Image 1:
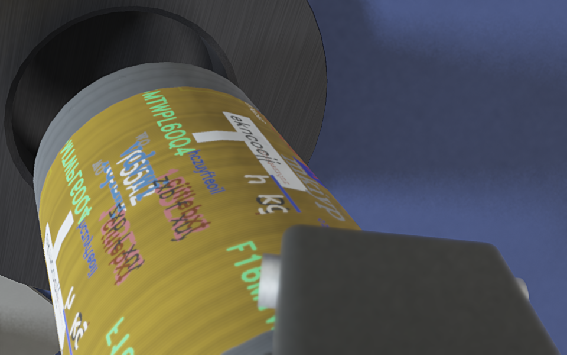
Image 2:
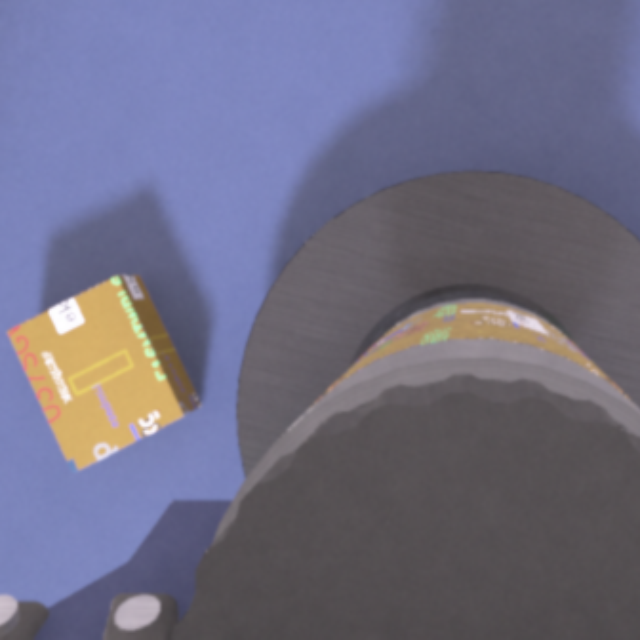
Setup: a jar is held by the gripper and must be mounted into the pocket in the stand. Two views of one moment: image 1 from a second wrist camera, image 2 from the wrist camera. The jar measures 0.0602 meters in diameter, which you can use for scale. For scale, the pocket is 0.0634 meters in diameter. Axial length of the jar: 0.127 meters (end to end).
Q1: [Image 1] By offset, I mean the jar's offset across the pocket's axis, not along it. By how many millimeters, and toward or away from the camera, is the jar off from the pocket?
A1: 1 mm away from the camera.
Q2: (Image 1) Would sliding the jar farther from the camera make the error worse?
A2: Yes
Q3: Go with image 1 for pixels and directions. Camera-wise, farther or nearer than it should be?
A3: Farther
